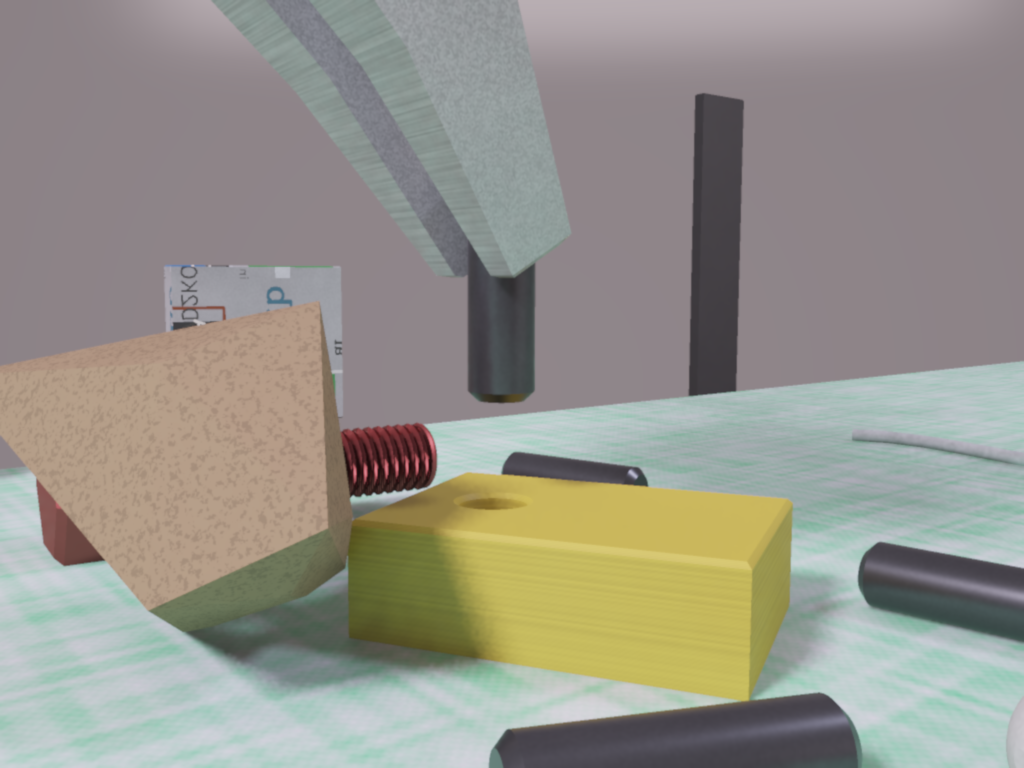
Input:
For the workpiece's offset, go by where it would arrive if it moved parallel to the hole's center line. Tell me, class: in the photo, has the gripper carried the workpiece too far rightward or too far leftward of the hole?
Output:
It has carried it too far rightward.

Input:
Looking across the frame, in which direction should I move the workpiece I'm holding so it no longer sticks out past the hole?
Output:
To the left.

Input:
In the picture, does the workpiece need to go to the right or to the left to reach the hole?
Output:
It needs to go to the left.
